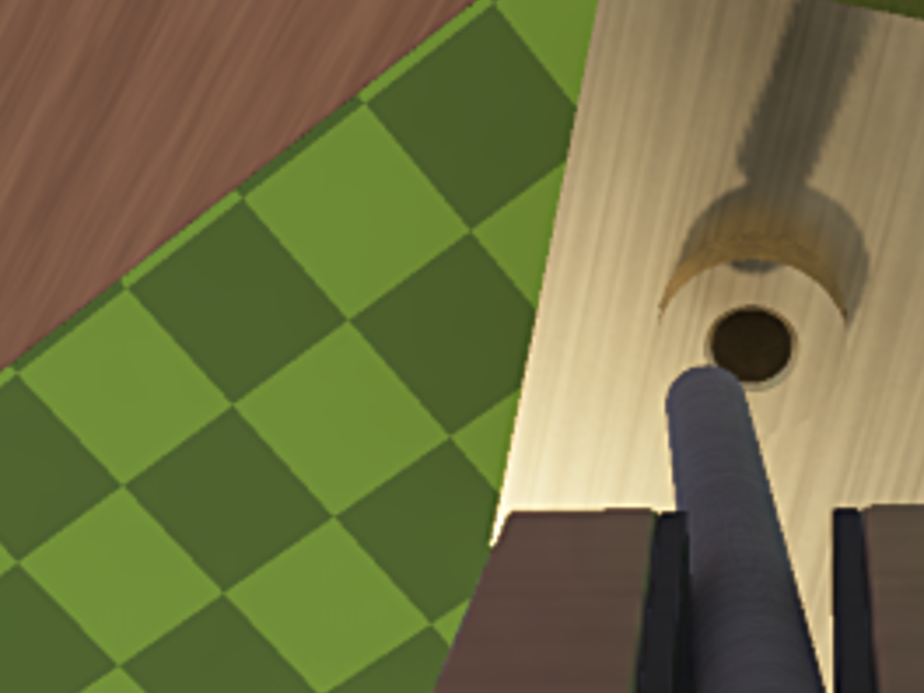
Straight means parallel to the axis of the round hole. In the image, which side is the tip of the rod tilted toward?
Left

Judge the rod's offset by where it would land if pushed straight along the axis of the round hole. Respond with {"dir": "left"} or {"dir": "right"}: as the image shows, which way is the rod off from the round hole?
{"dir": "left"}

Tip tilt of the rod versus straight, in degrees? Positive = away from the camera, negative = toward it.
+12°

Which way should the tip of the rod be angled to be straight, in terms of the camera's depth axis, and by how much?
Toward the camera, 12°

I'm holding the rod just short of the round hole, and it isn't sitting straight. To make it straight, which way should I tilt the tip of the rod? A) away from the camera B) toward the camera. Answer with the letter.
B
